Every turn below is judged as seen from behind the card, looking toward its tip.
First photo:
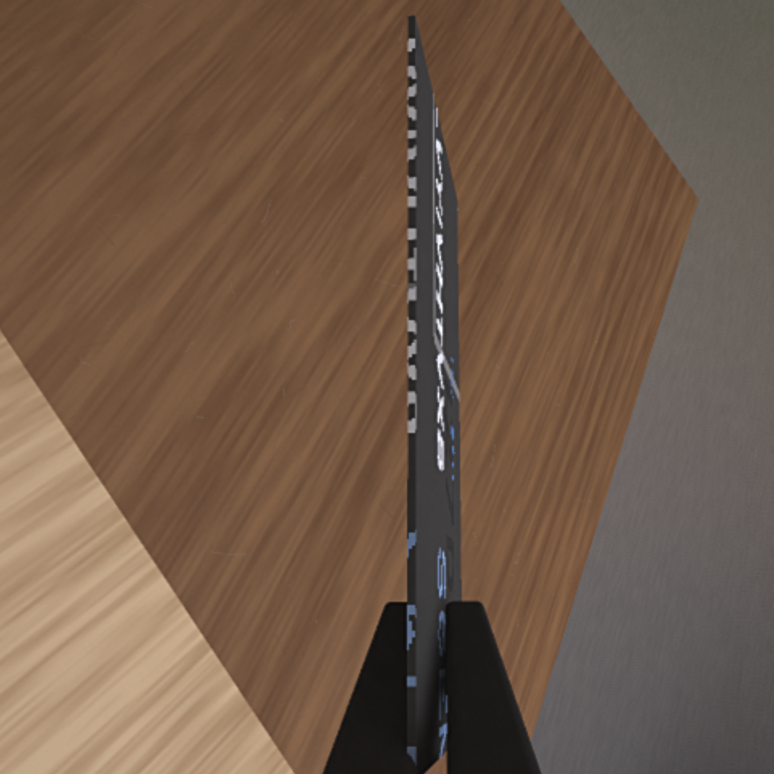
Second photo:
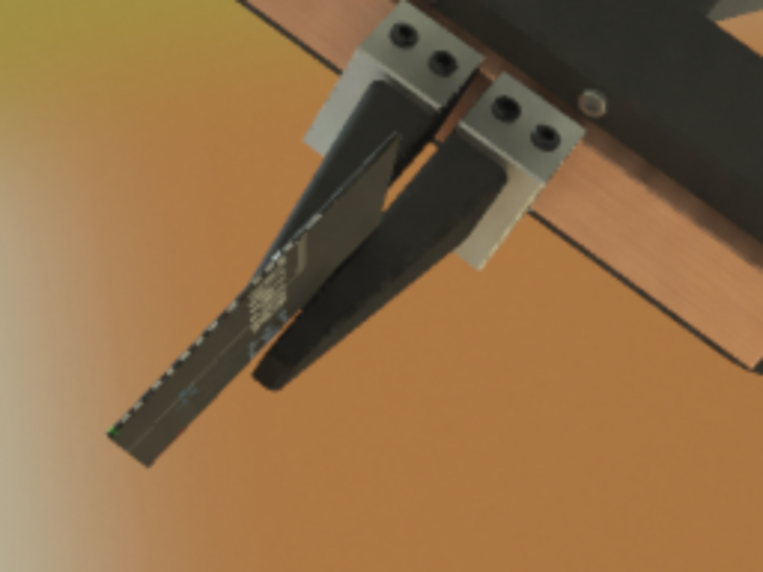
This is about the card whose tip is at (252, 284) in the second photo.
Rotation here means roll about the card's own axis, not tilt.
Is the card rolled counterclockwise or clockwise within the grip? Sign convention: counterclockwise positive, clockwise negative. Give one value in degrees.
6
